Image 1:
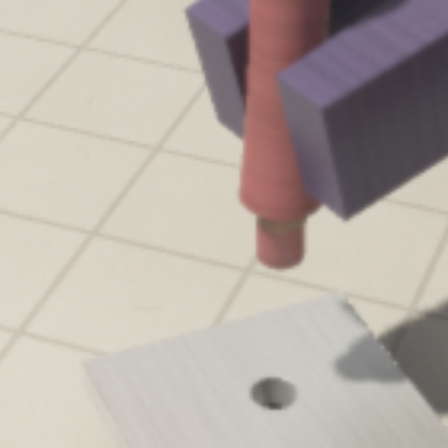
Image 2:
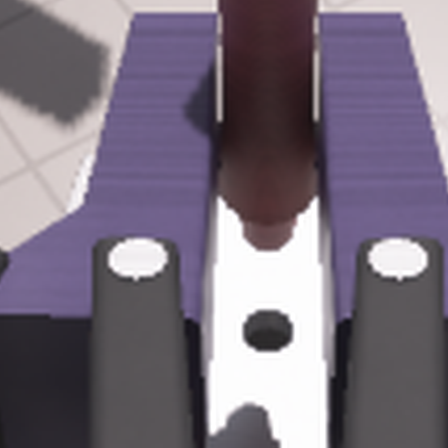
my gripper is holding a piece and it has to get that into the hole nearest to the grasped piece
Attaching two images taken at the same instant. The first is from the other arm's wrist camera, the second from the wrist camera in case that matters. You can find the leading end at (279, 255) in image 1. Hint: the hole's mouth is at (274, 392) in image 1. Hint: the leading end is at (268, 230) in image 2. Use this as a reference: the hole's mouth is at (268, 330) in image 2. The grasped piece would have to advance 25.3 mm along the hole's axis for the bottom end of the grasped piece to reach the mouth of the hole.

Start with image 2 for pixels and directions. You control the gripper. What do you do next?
It's lined up and straight, so guide it straight in.
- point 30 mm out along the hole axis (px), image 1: (281, 227)
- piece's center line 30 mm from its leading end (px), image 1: (287, 61)
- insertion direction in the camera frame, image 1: [-0.02, 0.73, 0.68]
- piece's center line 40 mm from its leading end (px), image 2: (268, 6)
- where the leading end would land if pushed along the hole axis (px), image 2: (268, 330)
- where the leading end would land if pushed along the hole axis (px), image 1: (274, 392)
